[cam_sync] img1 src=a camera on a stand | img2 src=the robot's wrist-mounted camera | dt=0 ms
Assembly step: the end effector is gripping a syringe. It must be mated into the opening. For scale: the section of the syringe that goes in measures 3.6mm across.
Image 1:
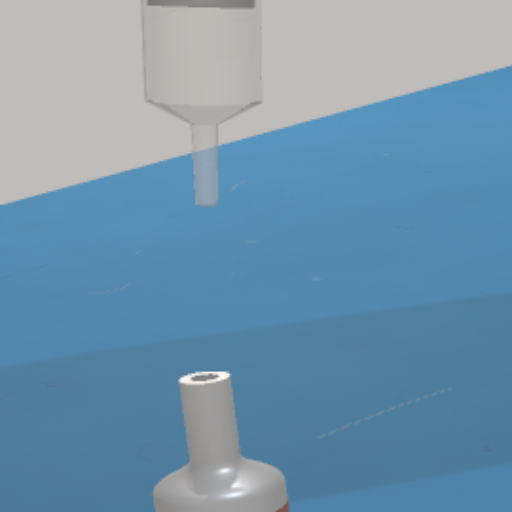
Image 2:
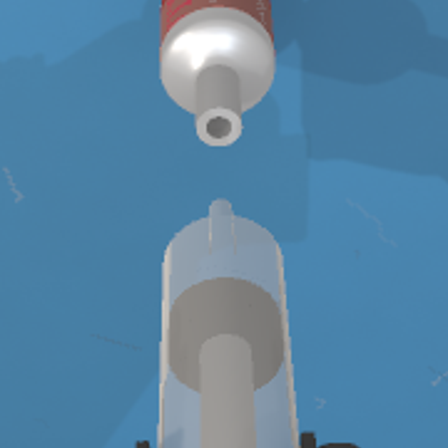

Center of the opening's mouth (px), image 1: [204, 377]
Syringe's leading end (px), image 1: [206, 204]
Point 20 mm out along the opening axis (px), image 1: [185, 234]
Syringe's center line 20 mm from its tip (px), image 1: [202, 52]
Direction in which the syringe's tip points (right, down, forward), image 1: [-0.03, 0.96, 0.29]
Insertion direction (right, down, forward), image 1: [0.06, 0.94, 0.34]
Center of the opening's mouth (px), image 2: [219, 127]
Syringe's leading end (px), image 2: [221, 207]
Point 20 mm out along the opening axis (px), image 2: [221, 211]
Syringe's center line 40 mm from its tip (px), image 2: [227, 399]
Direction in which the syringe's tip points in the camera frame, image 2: [0.01, -0.69, 0.73]
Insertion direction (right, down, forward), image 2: [0.00, -0.76, 0.65]
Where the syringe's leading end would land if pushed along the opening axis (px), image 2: [218, 107]
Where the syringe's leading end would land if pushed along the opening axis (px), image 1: [228, 373]
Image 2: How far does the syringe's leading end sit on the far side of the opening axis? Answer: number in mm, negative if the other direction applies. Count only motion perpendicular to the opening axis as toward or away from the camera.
-3.6
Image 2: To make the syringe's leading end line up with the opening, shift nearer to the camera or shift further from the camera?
Further
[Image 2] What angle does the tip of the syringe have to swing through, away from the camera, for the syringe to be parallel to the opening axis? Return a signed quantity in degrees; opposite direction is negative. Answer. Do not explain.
-6
